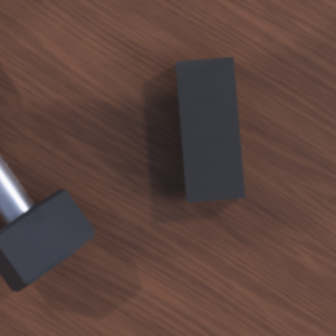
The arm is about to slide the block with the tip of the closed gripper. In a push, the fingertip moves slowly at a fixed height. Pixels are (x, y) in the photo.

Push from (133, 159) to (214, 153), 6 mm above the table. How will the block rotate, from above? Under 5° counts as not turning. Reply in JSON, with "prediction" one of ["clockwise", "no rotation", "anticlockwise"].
{"prediction": "anticlockwise"}
